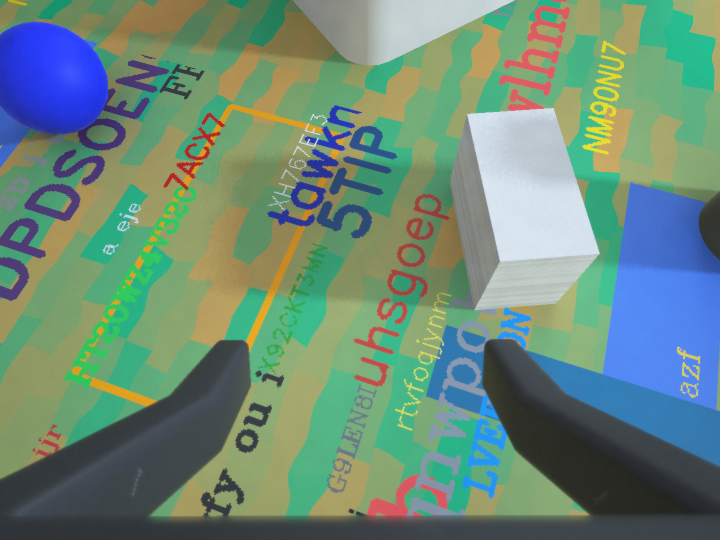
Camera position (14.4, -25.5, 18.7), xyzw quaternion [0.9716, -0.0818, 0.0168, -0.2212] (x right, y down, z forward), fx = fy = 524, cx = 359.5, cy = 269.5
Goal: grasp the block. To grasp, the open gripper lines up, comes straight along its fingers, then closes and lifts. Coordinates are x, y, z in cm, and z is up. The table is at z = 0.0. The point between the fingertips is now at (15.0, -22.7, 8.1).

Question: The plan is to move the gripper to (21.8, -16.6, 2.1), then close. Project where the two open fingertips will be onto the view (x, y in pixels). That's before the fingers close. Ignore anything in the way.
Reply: (455, 218) and (585, 217)

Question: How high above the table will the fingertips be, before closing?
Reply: 2.1 cm

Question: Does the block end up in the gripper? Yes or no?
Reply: Yes

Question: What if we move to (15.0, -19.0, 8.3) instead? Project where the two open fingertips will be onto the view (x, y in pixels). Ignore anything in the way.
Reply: (236, 210) and (442, 209)

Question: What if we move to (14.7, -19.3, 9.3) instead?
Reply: (215, 199) and (441, 198)
